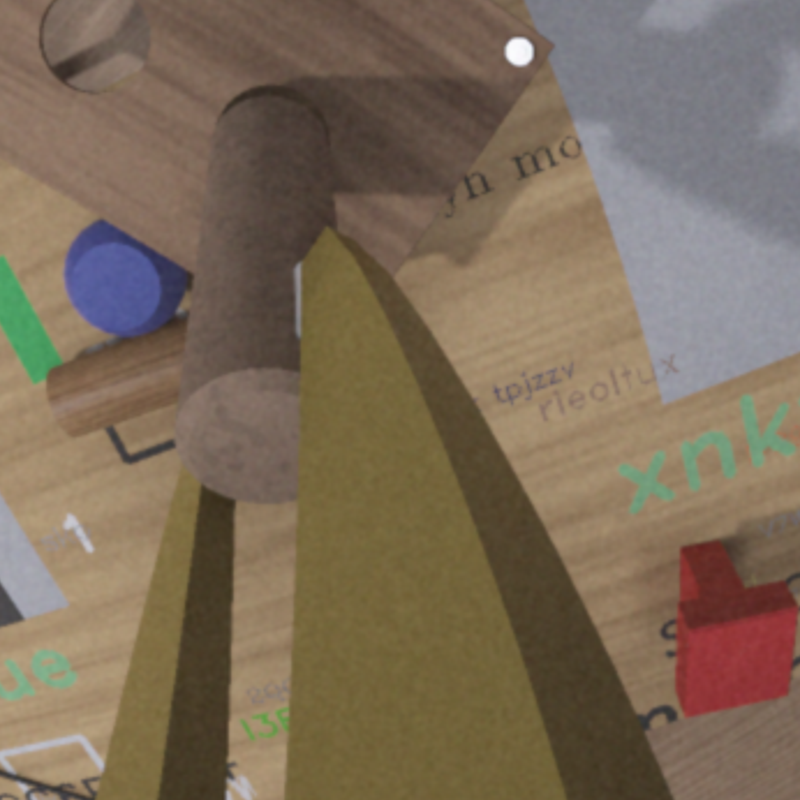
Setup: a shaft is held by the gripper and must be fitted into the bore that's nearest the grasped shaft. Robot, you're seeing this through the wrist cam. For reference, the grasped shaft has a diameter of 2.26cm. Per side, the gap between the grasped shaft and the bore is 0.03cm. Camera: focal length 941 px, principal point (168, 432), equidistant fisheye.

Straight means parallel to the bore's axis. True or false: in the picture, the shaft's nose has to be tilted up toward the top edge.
False
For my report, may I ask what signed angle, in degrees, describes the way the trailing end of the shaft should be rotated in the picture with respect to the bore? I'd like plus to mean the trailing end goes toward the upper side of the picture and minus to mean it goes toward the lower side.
+16°
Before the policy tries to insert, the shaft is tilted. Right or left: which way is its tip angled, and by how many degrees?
Left, 5 degrees
